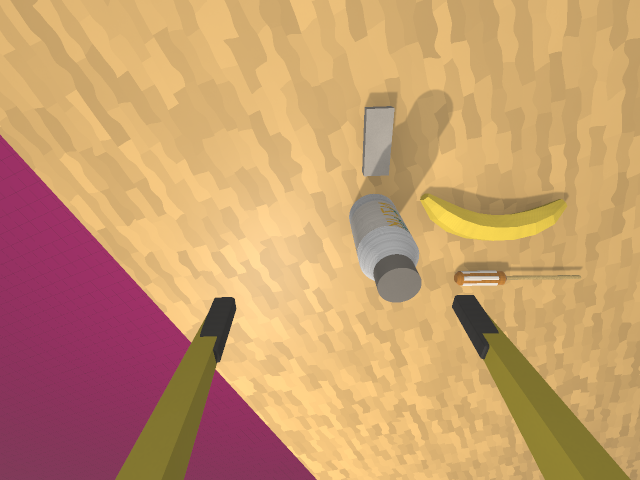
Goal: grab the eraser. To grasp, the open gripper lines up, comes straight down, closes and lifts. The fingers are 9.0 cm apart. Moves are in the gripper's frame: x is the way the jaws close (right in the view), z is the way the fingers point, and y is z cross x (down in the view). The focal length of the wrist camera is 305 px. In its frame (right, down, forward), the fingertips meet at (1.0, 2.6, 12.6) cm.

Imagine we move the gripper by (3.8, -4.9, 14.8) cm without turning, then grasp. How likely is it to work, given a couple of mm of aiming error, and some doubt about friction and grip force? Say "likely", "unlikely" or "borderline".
likely
